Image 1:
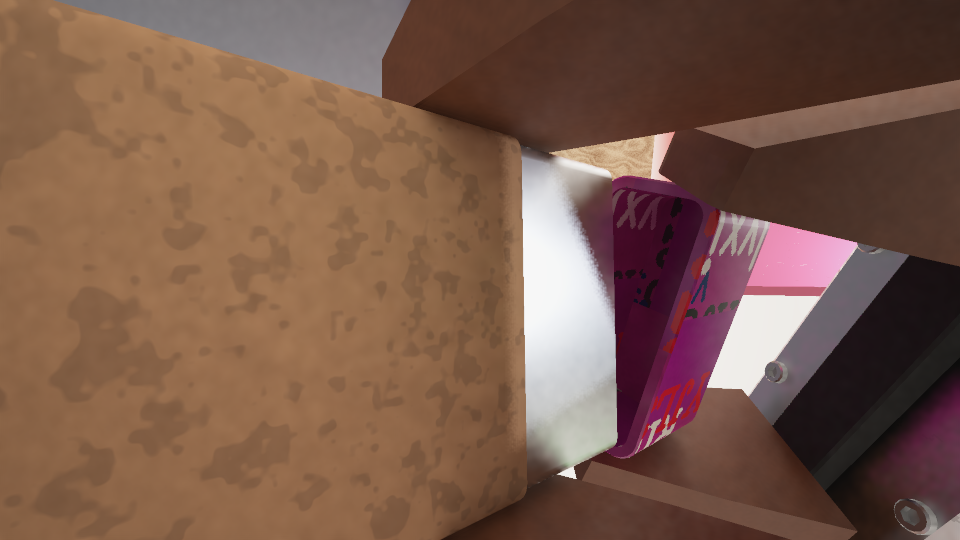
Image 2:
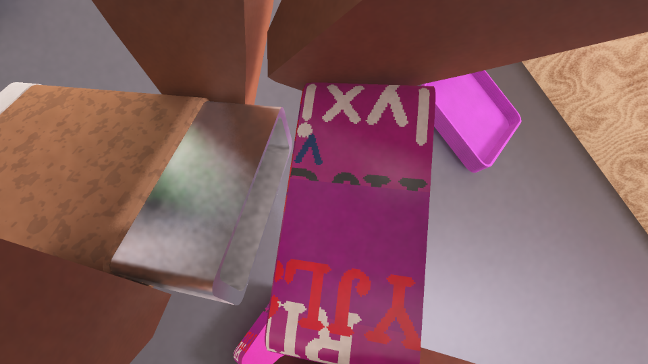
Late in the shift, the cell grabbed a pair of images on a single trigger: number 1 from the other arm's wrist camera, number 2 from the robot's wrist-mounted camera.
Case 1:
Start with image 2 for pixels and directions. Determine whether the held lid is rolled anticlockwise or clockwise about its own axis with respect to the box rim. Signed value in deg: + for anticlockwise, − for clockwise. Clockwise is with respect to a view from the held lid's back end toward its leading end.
20.2
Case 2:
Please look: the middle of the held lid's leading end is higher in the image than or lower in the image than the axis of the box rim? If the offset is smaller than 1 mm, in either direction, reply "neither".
Lower
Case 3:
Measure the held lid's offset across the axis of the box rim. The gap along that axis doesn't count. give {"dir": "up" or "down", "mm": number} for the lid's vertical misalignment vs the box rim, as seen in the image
{"dir": "down", "mm": 1}
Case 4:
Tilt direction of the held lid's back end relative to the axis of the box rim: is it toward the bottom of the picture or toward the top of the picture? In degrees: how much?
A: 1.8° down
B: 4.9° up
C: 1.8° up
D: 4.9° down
C
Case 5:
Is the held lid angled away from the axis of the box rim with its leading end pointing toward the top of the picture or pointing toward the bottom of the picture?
Down
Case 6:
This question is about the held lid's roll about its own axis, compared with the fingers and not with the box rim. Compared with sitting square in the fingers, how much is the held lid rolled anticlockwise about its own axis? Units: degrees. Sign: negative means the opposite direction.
-10.5
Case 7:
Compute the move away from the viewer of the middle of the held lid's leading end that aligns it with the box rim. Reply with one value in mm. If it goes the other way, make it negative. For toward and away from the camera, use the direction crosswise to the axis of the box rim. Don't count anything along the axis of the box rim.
3
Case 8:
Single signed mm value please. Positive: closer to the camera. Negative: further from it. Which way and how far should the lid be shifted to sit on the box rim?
-3
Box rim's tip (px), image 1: (573, 306)
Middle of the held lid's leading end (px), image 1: (617, 319)
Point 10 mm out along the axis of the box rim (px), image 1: (609, 303)
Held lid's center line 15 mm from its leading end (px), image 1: (663, 311)
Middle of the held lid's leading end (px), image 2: (297, 209)
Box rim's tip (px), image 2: (262, 197)
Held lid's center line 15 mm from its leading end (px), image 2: (380, 219)
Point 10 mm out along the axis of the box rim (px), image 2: (310, 204)
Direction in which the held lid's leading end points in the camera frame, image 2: [-0.98, -0.10, 0.18]
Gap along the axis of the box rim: 8 mm
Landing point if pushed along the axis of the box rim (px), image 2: (255, 203)
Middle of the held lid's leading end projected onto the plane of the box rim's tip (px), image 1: (586, 323)
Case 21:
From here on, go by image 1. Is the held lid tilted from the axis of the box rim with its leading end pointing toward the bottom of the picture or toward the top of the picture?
Down
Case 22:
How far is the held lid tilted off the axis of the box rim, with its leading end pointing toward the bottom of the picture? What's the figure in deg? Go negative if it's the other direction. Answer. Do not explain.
1.7
